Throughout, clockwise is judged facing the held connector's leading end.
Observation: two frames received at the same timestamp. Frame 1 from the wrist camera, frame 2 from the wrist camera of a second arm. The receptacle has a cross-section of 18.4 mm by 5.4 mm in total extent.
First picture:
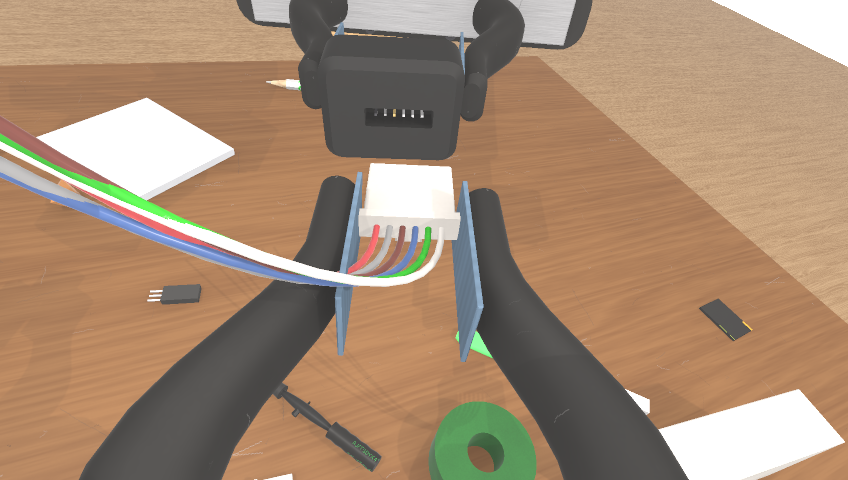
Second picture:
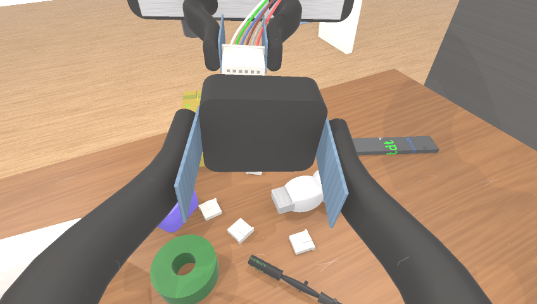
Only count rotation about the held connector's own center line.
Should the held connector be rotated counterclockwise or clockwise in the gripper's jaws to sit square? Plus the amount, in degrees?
counterclockwise, 3 degrees

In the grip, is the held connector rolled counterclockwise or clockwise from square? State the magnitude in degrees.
clockwise, 3 degrees
